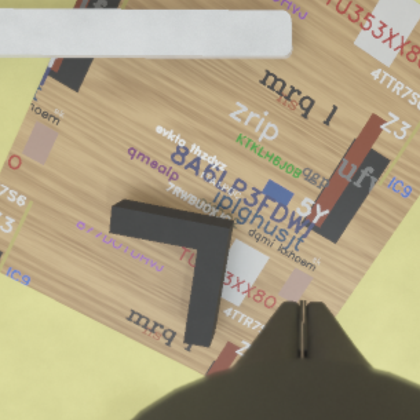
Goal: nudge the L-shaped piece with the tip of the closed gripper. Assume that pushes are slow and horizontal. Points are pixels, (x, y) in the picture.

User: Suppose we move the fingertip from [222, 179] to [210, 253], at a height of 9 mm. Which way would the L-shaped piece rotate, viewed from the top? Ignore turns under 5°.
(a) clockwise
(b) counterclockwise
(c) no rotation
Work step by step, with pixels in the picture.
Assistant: In the picture, it goes mostly down.
The center of mass is at [190, 259].
The push's line passes right of the center of mass.
Pushing down, right of the center of mass, turns it clockwise.
Answer: a
